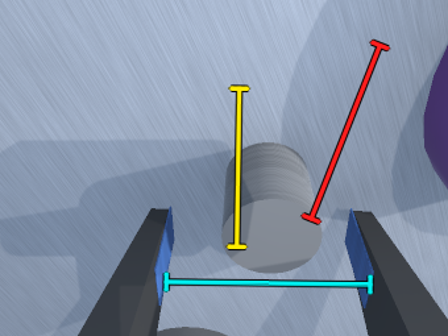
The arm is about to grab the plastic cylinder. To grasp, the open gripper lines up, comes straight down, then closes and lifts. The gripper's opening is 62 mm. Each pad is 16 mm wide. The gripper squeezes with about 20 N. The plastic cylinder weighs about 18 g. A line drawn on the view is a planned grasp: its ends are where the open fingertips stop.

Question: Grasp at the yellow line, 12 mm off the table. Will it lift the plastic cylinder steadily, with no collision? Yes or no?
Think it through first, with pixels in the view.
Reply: Open fingertips: (236, 246) and (239, 88)
Way in: clear.
The fingers overlap it by 18 mm from their tips.
Width at the pads: 28 mm
Once gripped, the pads press on it about 10° from head-on.
Weight: about 18 g
Center of mass: (269, 204), 10 mm horizontally from the middle of where it's gripped
The pads can hold that.
Answer: Yes
